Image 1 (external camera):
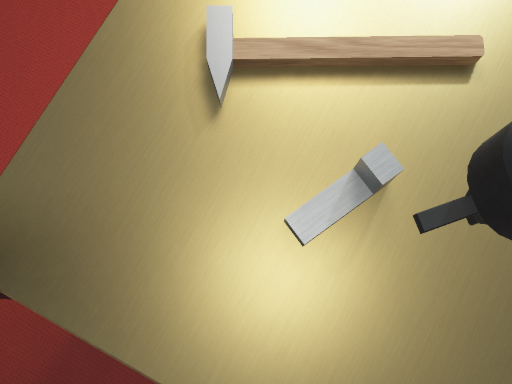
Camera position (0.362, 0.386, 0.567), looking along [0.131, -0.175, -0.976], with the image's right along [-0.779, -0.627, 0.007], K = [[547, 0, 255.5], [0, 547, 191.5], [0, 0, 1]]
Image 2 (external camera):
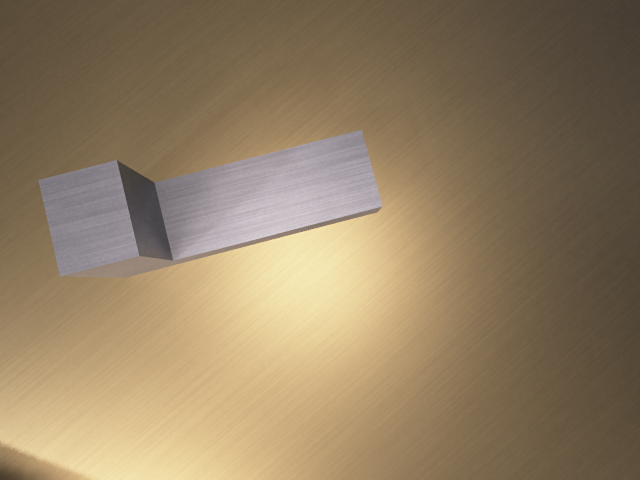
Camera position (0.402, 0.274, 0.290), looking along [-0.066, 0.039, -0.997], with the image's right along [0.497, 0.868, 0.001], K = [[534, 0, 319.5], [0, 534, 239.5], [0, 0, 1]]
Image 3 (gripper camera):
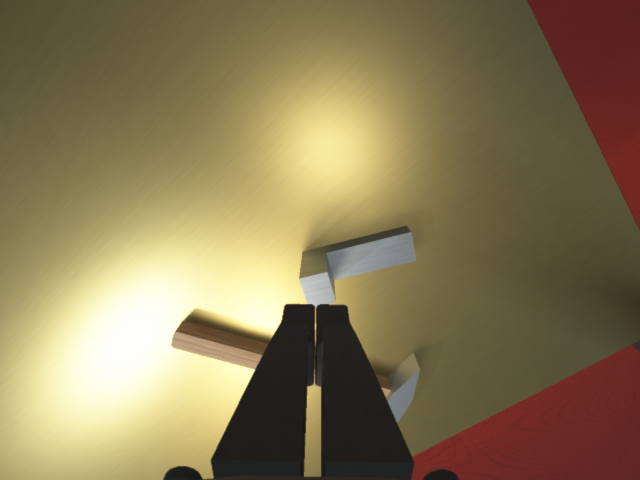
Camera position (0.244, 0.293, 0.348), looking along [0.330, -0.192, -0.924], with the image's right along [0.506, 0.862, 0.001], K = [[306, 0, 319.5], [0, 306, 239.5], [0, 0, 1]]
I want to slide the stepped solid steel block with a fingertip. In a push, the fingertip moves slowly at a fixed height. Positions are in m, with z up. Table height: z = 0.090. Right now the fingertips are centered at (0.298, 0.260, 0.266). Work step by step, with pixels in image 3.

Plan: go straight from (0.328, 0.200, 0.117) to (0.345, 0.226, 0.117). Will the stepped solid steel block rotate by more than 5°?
Center of mass: (345, 263)
Path: (275, 266) to (312, 267)
The line of the push goes through the center of mass.
That leaves almost no lever to turn it.
Answer: No
